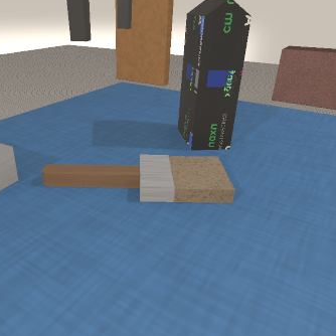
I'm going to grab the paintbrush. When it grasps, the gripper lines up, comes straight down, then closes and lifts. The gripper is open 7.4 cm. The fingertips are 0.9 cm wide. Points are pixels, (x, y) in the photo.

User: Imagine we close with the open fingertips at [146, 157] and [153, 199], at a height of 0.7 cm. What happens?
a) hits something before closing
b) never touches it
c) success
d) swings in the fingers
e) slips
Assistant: c
